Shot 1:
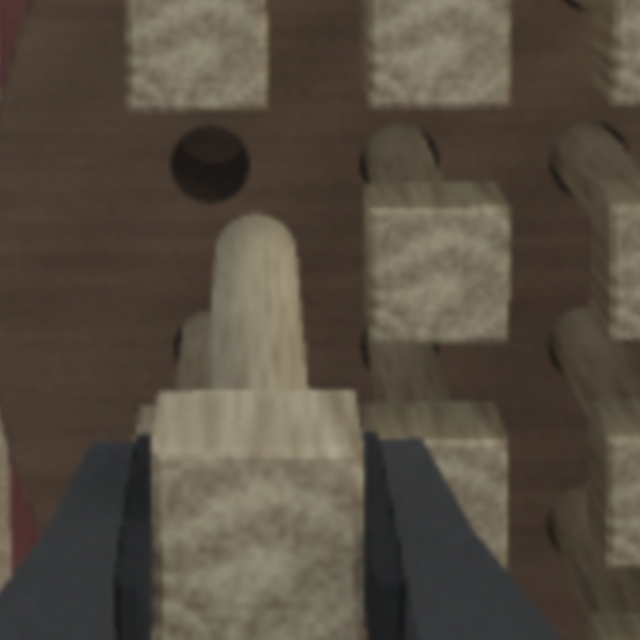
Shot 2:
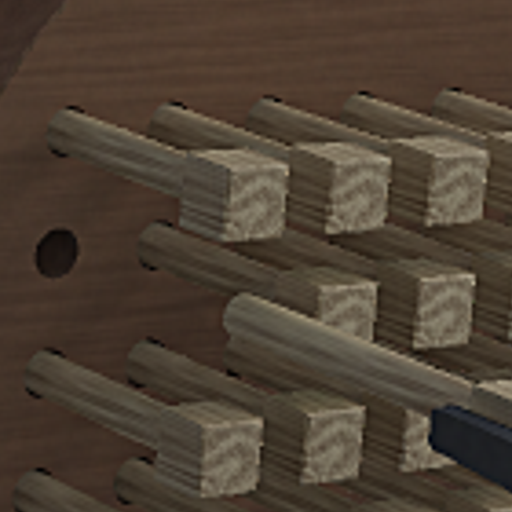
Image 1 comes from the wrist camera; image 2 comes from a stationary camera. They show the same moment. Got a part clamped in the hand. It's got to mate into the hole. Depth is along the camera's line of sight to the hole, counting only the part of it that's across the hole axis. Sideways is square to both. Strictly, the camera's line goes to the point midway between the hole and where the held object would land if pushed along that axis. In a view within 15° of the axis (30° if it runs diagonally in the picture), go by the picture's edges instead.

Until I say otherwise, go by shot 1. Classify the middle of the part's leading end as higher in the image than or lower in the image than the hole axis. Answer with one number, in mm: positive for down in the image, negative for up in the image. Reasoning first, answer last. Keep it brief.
Tip at [255, 252], hole at [210, 164]
Gap along the axis ≈ 40.2 mm
Pushed straight in, it lands at [254, 159]
Its miss has a component of 5.2 px up in the image
Scale that way ≈ 9.93 px/mm
Offset = 5.2 / 9.93 = 0.5 mm
=> -0.5
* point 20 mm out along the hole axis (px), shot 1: [206, 206]
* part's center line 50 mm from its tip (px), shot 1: [257, 439]
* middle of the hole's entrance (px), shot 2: [56, 253]
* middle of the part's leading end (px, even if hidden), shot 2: [238, 314]
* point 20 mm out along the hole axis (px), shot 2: [133, 285]
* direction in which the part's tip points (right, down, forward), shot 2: [-0.65, -0.16, 0.75]
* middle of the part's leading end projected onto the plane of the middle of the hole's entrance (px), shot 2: [81, 248]
